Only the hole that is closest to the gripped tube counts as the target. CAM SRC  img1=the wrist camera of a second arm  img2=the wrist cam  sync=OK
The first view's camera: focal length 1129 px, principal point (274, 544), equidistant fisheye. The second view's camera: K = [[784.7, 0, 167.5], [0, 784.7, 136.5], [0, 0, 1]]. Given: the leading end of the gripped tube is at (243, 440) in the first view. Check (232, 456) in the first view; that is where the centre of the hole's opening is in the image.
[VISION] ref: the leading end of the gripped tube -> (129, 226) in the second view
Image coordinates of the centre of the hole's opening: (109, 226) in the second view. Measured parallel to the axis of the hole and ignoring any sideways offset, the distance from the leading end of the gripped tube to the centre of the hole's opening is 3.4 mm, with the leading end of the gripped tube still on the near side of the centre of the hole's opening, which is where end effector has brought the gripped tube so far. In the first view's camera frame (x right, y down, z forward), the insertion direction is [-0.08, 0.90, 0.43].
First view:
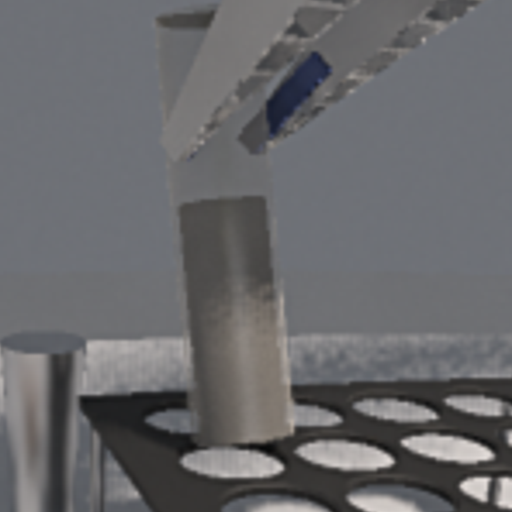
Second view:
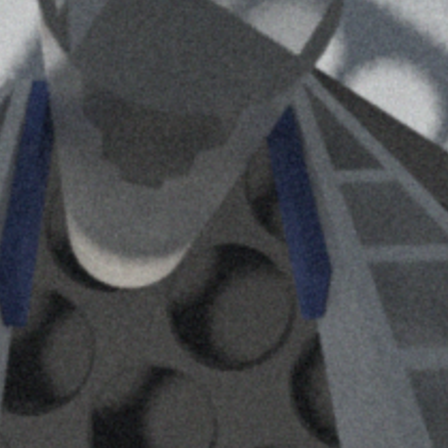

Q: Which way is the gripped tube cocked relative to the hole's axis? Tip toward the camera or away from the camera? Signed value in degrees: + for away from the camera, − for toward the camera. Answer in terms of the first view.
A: -13
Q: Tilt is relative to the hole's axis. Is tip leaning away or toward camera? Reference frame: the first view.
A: toward
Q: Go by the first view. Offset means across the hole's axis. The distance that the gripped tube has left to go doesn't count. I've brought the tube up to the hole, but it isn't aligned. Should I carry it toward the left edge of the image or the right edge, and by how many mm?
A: The left edge, 3 mm
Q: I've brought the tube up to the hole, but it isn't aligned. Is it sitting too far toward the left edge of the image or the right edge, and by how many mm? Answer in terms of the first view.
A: The right edge, 3 mm
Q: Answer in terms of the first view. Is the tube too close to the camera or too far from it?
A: Too far
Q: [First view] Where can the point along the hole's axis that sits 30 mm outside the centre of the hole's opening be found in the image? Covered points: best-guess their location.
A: (240, 347)
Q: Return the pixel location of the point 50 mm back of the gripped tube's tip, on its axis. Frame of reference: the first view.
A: (226, 251)
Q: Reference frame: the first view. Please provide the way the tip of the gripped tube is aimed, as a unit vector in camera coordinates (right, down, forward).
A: [0.09, 0.97, 0.22]
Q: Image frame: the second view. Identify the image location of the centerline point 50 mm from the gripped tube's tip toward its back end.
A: (143, 166)
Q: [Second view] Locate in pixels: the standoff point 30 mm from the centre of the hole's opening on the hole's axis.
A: (99, 236)
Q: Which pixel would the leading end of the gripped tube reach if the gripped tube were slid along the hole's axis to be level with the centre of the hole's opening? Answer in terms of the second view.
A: (130, 225)
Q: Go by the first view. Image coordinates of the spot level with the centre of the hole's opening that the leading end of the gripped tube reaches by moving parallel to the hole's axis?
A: (242, 452)
